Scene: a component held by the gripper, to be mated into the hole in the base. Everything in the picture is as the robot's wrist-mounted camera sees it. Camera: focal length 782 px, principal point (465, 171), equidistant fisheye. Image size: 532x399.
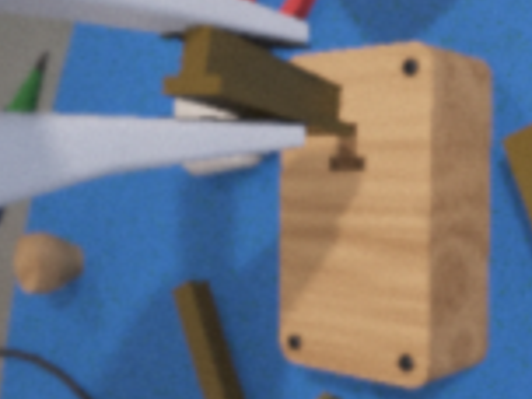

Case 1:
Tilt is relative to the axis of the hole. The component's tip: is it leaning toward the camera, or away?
away

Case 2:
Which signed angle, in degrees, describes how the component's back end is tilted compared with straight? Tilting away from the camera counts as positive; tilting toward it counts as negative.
-16°

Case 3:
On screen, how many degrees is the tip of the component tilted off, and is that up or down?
6°, down

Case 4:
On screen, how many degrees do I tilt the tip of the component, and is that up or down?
6°, up

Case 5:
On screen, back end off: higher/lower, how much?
Higher, 6°

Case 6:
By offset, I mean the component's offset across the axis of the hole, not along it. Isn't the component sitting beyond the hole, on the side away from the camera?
No

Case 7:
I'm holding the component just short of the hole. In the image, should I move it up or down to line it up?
down
